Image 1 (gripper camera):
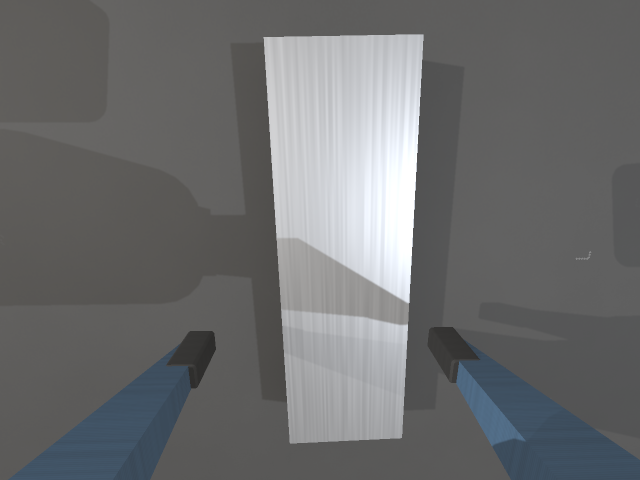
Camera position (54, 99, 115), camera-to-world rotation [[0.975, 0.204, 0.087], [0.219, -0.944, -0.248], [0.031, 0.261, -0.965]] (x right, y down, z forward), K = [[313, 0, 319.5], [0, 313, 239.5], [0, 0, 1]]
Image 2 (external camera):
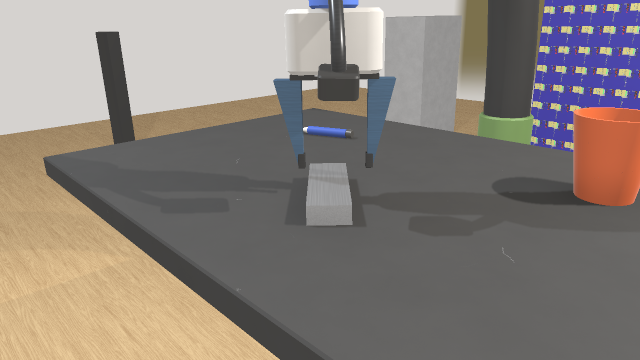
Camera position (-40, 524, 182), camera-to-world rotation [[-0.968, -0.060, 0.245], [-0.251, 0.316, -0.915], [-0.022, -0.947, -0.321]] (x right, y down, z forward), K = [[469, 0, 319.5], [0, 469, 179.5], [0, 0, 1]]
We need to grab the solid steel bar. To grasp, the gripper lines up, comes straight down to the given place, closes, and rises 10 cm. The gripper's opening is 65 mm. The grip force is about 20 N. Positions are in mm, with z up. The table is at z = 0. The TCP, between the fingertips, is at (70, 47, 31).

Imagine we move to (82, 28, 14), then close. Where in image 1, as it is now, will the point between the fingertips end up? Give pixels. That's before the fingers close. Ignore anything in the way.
(342, 363)

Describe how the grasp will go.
It swings in the fingers, since they grip too far from its center of mass.

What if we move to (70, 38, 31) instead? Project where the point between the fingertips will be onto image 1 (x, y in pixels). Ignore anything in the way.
(316, 363)

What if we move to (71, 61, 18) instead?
(333, 283)
